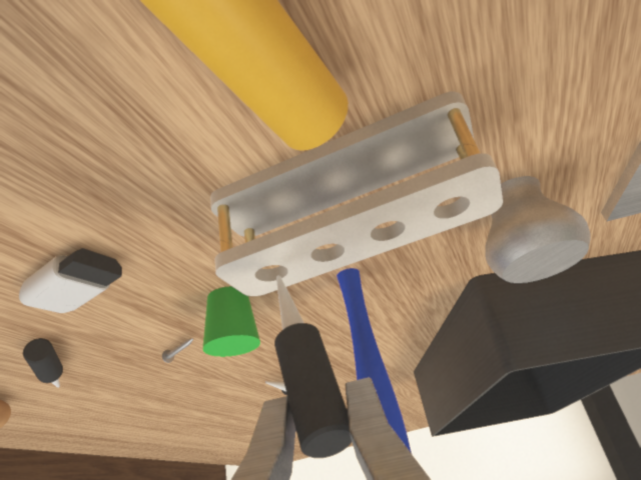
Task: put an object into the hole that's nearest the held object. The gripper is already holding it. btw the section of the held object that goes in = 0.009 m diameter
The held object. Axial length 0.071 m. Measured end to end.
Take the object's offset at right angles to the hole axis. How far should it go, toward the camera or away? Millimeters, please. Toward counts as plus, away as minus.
-7 mm
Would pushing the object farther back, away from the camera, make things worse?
No
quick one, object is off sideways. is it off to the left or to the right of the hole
to the right
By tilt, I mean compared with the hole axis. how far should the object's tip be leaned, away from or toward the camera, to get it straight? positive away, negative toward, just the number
-19°
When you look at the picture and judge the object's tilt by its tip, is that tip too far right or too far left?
The tip is too far left.
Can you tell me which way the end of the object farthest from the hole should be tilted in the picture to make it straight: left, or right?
Left
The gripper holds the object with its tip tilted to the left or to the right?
The tip is tilted to the left.
